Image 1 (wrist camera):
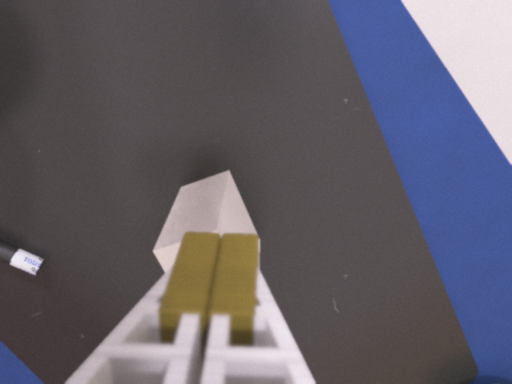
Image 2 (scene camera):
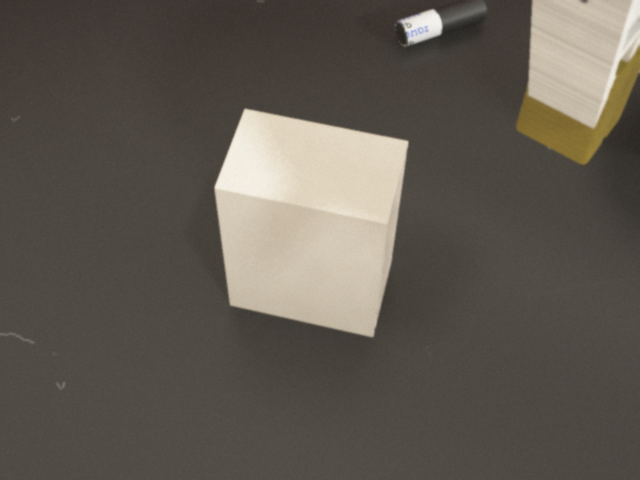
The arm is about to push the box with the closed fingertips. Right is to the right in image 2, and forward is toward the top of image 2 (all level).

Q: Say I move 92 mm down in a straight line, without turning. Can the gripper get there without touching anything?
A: Yes
